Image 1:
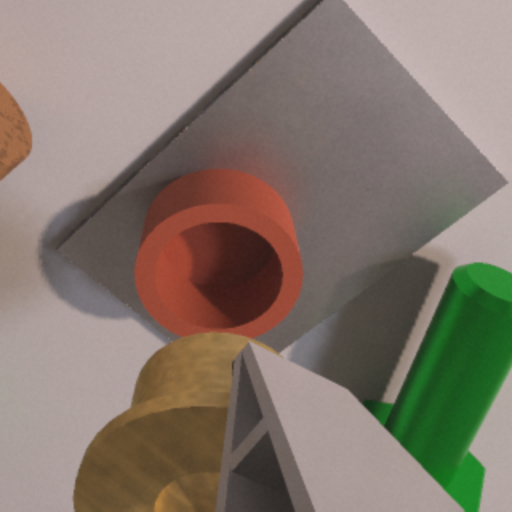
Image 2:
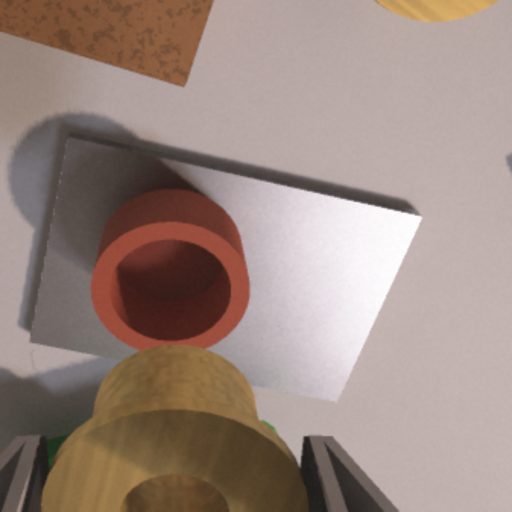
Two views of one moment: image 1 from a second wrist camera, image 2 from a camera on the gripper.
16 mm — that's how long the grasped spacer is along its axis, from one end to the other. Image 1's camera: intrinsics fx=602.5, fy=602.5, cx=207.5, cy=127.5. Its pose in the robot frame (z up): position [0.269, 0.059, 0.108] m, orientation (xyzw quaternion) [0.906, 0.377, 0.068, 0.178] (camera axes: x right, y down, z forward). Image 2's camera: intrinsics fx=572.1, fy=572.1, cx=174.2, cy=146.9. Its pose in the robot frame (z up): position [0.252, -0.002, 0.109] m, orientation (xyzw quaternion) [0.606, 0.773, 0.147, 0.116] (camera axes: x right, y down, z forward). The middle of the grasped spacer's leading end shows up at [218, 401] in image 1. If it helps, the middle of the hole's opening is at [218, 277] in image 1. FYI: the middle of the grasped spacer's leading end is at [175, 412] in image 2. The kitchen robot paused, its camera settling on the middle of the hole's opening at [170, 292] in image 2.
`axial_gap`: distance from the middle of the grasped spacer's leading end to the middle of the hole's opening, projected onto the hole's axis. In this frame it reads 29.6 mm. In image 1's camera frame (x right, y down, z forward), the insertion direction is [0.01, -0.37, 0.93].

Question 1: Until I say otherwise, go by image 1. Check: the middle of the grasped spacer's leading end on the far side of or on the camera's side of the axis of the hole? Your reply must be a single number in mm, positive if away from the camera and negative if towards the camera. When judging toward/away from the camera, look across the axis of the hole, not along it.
-1

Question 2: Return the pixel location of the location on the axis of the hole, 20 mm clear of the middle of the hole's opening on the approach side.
[219, 357]

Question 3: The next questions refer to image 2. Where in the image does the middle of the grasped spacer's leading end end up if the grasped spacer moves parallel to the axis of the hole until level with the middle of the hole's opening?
[175, 288]

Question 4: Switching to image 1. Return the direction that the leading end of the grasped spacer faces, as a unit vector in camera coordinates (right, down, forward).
[0.06, -0.35, 0.93]

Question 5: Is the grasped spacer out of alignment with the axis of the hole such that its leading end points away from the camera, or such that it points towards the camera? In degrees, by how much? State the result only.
1 deg away

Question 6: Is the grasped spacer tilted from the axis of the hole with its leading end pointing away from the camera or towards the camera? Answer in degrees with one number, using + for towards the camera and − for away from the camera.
-1

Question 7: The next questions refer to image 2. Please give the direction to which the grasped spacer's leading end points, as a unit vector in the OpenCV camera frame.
[0.01, -0.32, 0.95]

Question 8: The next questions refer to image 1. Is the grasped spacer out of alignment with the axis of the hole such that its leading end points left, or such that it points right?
right

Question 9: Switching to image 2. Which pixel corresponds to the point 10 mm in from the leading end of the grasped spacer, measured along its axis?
[175, 471]

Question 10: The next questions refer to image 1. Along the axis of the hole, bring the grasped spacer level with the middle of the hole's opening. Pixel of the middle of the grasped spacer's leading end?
[217, 272]

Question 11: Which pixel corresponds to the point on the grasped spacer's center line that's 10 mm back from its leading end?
[215, 466]

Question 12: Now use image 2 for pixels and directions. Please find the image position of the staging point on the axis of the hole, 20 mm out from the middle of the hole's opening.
[169, 367]

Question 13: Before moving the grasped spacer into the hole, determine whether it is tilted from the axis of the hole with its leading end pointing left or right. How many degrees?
0 deg
